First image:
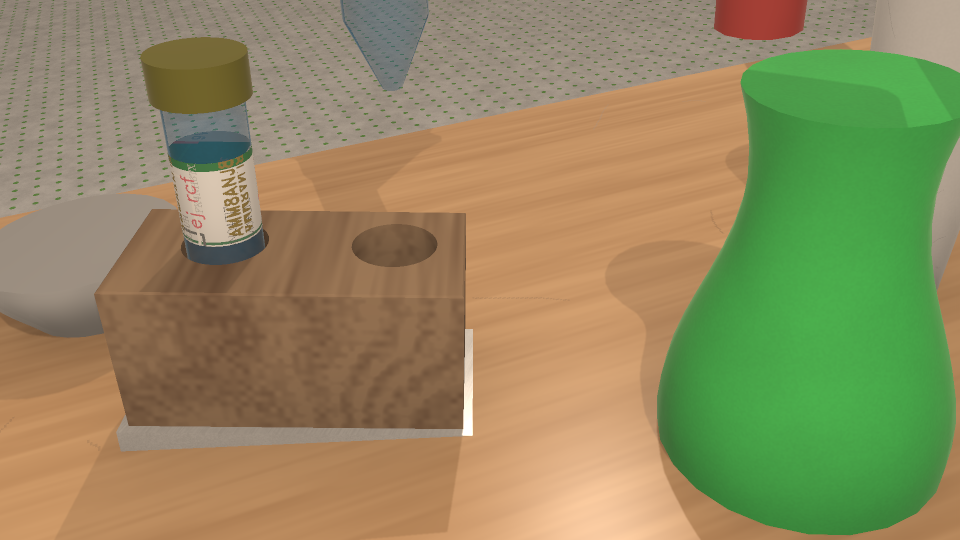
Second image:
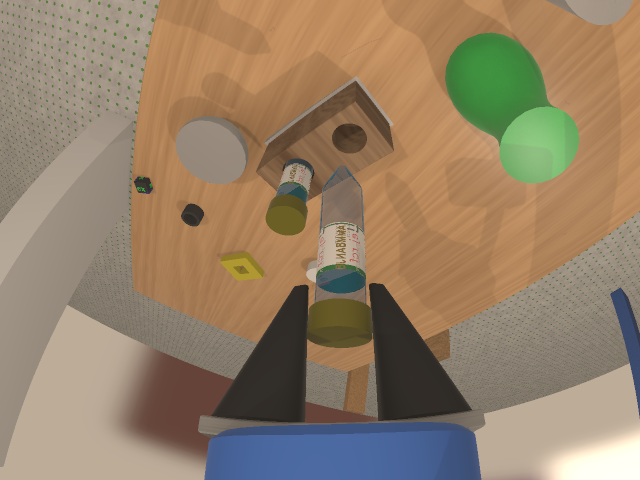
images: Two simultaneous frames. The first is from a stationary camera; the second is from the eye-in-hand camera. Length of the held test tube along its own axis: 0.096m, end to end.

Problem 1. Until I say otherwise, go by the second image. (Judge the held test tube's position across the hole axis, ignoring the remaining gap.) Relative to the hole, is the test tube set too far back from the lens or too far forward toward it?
Too far forward toward the lens, 4.3 mm.
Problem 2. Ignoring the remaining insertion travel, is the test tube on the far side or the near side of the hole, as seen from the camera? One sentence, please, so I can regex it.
It is on the near side.
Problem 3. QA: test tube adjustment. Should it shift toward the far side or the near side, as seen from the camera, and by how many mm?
Far side, 4.3 mm
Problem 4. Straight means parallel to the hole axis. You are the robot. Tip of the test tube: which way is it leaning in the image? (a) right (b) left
b
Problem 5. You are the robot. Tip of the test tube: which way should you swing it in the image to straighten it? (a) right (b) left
a
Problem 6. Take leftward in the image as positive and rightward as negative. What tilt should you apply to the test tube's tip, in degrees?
-2.7°
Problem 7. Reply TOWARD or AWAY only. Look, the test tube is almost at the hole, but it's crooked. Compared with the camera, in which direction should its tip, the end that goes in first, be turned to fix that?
AWAY
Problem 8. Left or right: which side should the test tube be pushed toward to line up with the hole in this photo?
right
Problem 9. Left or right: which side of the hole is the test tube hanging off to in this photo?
left
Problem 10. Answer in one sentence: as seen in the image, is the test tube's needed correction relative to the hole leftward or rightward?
Its needed correction is rightward.
